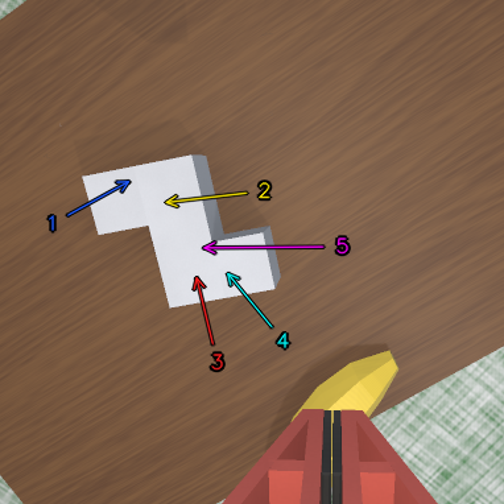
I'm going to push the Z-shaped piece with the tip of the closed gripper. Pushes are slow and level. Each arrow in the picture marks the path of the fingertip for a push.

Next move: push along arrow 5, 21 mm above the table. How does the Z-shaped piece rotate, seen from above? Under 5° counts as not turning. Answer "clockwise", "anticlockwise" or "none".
clockwise
